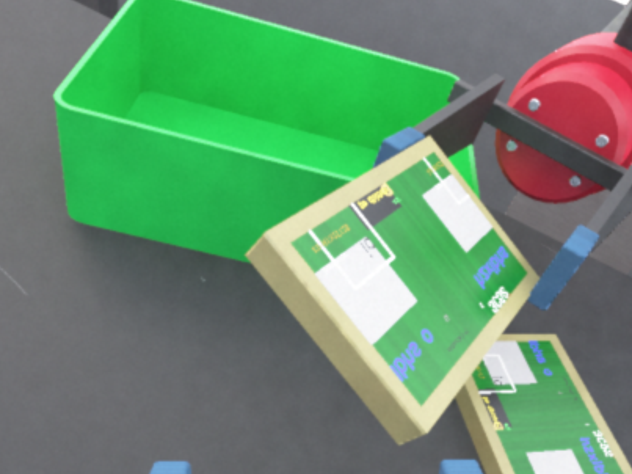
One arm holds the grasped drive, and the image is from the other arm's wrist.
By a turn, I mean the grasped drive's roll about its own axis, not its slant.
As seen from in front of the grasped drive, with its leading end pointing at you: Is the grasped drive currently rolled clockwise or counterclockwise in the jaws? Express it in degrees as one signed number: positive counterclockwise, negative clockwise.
-23

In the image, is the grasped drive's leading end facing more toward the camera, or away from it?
Toward

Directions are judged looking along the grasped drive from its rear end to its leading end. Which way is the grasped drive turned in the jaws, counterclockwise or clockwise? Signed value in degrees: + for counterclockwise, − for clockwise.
+23
